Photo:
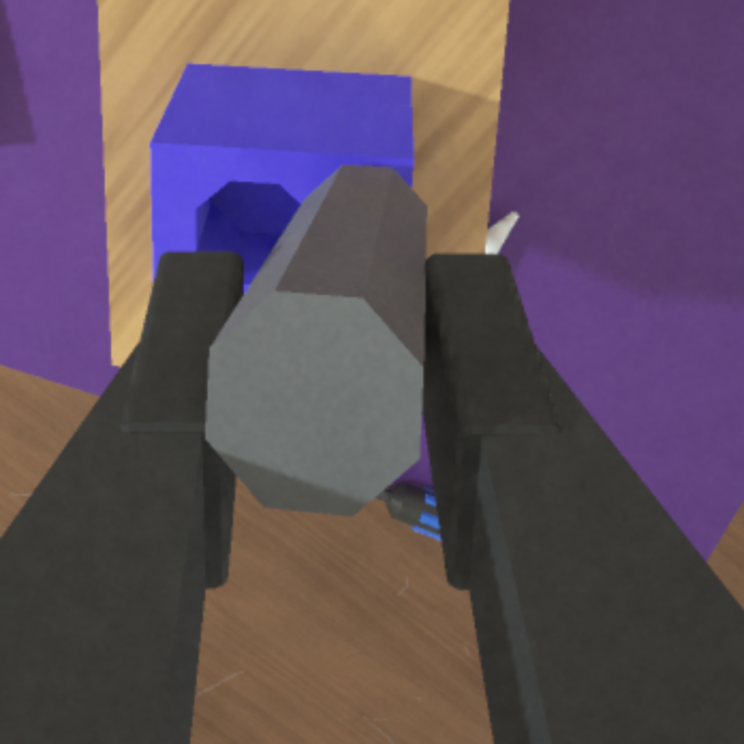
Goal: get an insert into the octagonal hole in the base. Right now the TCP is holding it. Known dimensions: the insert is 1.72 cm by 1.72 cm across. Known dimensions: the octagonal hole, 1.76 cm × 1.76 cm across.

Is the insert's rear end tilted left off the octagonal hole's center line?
yes
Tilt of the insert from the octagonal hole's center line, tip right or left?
right
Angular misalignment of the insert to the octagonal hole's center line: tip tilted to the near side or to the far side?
far side
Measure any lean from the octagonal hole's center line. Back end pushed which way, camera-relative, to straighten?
Away from the camera.
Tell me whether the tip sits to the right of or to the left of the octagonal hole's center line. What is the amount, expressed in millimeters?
right, 15.7 mm
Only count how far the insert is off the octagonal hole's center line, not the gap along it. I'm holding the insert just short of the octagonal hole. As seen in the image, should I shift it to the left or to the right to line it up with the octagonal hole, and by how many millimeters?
To the left, 15.7 mm
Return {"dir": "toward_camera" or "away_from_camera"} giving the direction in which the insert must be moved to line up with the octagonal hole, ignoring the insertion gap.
{"dir": "away_from_camera"}
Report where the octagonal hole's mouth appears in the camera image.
(254, 234)
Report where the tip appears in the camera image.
(365, 226)
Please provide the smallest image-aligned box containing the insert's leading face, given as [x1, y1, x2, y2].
[303, 164, 426, 289]
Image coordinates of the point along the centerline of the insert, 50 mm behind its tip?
(330, 343)
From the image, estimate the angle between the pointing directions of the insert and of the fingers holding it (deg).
21°
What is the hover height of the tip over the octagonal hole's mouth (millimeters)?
4.9 mm
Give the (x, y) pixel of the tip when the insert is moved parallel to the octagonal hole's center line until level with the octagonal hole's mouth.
(365, 208)
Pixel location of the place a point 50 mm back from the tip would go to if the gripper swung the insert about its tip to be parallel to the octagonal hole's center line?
(350, 515)
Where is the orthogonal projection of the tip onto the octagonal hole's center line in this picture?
(249, 253)
